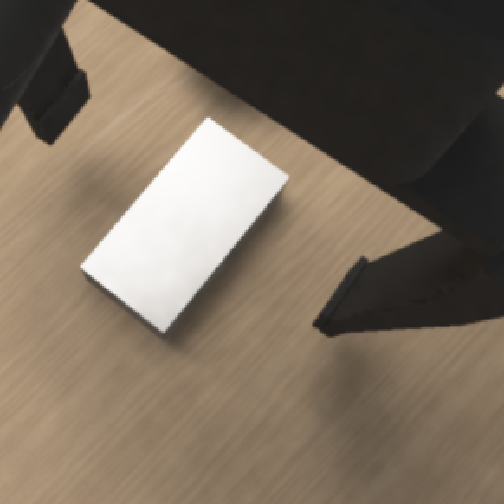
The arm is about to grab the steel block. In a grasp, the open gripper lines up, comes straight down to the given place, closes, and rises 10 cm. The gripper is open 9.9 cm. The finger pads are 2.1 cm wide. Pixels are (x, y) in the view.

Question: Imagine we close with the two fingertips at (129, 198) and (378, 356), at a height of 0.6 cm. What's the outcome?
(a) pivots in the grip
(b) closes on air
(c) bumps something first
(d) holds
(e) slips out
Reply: d
